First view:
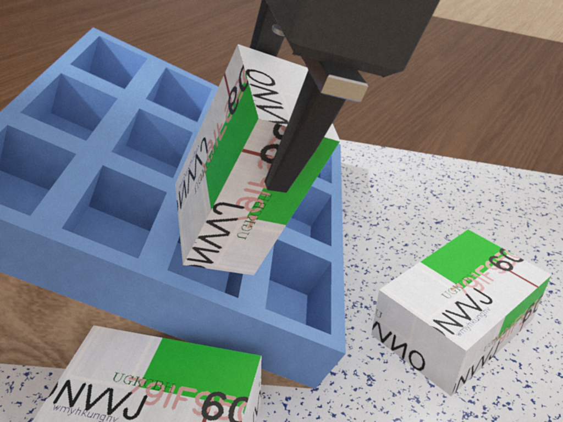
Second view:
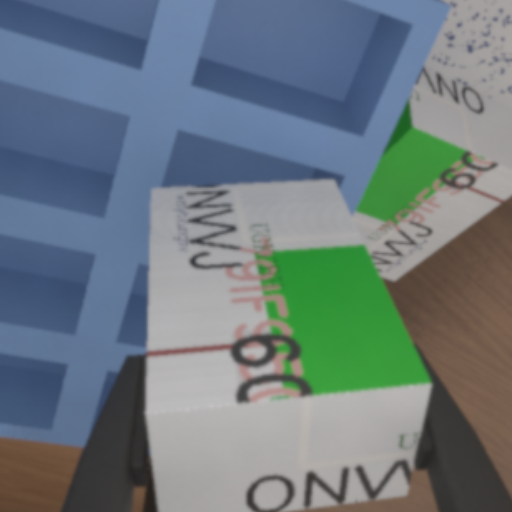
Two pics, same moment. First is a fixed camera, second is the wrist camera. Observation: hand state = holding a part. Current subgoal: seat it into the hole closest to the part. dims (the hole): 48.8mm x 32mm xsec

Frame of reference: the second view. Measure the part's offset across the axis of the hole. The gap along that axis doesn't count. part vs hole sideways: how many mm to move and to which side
2 mm, right

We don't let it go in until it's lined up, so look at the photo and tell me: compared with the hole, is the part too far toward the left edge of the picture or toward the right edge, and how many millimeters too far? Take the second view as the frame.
Toward the left edge, 2 mm

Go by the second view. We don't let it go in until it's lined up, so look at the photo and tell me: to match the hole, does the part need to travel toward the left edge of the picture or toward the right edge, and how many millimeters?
Toward the right edge, 2 mm

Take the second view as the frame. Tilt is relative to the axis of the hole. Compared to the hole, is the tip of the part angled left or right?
Left.

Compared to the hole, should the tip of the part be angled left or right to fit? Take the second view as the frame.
Right.

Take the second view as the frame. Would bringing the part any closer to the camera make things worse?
No

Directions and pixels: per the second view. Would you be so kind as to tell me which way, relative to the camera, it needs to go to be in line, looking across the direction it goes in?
Toward the camera

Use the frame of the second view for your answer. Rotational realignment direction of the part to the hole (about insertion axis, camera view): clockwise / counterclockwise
clockwise

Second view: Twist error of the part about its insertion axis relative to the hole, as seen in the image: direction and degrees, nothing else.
counterclockwise 18°

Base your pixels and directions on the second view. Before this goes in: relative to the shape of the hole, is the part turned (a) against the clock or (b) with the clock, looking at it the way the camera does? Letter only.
a
